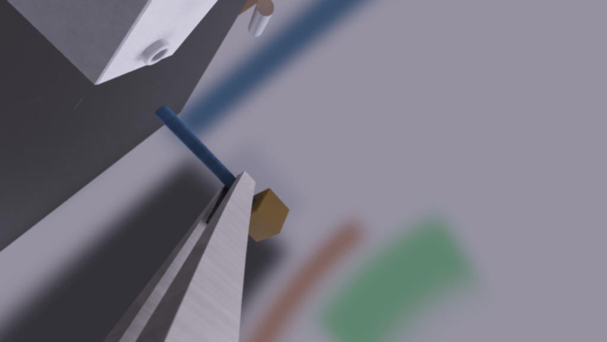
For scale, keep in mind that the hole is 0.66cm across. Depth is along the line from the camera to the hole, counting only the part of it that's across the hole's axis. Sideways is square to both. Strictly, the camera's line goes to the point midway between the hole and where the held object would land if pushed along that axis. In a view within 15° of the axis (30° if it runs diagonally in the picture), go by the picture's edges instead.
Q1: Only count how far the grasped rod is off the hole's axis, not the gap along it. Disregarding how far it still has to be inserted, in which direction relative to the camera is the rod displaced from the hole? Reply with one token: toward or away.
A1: away

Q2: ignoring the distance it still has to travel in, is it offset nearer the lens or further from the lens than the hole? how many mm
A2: further from the lens, 14.7 mm

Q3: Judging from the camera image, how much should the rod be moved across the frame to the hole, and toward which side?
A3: 12.2 mm toward the right

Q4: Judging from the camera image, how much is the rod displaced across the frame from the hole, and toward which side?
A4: 12.2 mm toward the left

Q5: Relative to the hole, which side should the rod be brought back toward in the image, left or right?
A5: Right
